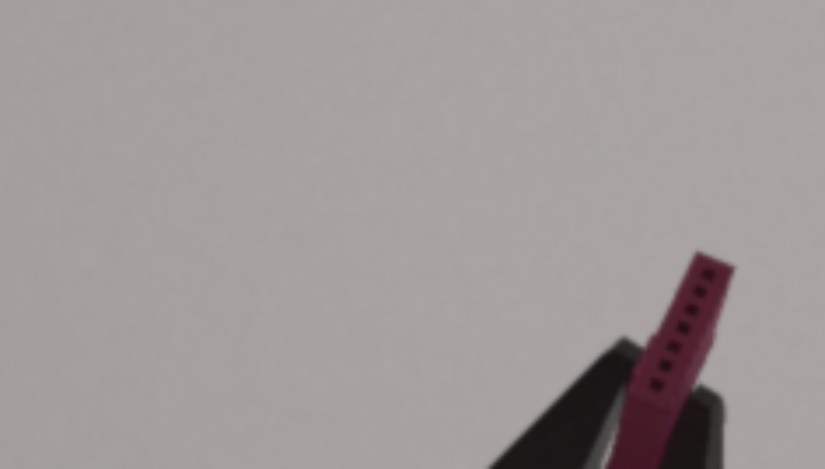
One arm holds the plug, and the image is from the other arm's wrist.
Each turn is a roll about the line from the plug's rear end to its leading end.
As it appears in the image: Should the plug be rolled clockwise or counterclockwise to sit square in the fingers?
clockwise
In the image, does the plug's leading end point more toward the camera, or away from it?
toward
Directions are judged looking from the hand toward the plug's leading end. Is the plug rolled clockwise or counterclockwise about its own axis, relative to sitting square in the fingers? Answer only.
clockwise
